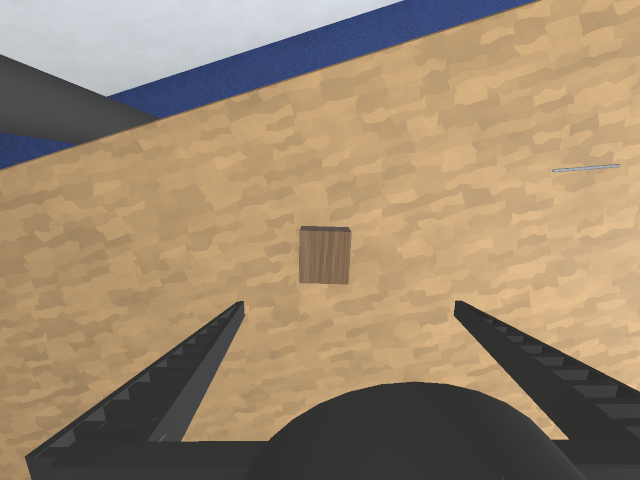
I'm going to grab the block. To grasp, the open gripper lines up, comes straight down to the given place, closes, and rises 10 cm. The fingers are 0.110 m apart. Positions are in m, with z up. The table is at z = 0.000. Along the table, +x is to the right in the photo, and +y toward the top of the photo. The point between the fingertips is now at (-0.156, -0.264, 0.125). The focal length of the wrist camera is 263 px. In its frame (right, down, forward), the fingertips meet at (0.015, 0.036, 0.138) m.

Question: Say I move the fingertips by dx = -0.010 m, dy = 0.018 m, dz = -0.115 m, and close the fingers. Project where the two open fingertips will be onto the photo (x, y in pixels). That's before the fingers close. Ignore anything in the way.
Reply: (265, 233) and (383, 232)

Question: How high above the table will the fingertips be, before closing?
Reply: 0.011 m

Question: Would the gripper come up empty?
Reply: No.

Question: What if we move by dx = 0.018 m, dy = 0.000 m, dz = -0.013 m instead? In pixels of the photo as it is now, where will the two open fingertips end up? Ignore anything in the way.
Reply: (281, 297) and (473, 297)

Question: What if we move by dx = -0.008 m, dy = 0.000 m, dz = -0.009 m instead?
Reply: (233, 301) and (431, 300)

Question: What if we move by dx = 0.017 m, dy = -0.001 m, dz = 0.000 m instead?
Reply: (277, 310) and (486, 309)

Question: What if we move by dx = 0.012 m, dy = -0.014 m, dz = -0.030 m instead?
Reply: (277, 307) and (446, 306)

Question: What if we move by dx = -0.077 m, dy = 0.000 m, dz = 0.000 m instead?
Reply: (96, 309) and (307, 308)

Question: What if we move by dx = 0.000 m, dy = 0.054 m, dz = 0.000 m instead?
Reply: (237, 205) and (466, 205)

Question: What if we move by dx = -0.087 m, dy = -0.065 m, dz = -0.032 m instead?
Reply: (137, 373) and (295, 372)
